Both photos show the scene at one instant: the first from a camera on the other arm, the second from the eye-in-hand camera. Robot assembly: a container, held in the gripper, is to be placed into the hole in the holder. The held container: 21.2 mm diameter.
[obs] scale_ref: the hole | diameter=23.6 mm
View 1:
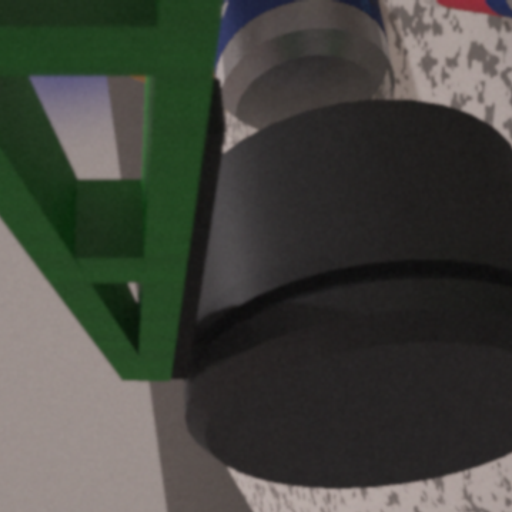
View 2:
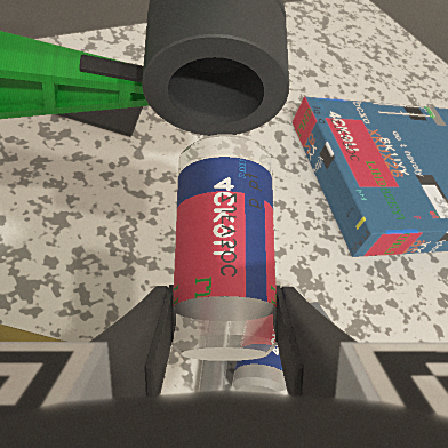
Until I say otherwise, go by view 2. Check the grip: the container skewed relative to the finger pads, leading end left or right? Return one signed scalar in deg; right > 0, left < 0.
0
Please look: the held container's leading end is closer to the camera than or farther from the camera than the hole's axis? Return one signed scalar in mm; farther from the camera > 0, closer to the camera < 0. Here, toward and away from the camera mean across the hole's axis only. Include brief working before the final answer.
View 2: leading end at (225, 156), hole at (216, 93)
View 1: leading end at (306, 112), hole at (342, 221)
Let g be the gap along the axis, d the offset away from view 2's camera, and s the offset to the right in view 2
s ≈ 2.3 mm
In view 2 it looks 13.5 mm out along the axis: 0.77 g + 0.64 d - 0.01 s = 13.5
In view 1 it looks 13.8 mm out along the axis: 0.8 g - 0.33 d - 0.5 s = 13.8
Solving: g = 18.3 mm, d = -0.9 mm
=> -0.9
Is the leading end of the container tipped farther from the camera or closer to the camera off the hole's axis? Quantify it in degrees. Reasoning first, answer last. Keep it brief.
Leading end at (225, 156)
30 mm back along its center line: (224, 280)
If it were straight, that would be at (224, 279)
The difference has a component of 0.7 px farther from the camera
At about 1.51 px/mm, that's 0.7 / 1.51 = 0.5 mm
Its rear end leans asin(0.5 / 30) = 1° that way, so its leading end points closer to the camera
=> Closer, 1°
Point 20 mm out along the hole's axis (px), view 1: (320, 89)
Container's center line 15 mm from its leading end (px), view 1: (295, 28)
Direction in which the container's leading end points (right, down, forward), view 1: [-0.01, 0.86, -0.51]
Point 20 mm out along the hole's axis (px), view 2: (215, 164)
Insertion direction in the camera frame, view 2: [0.00, -0.94, 0.35]
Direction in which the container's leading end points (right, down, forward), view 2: [0.00, -0.94, 0.33]
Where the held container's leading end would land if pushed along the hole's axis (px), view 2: (225, 91)
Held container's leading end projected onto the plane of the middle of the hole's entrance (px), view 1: (325, 233)
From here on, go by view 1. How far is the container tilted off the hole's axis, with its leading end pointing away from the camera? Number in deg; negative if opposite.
-1
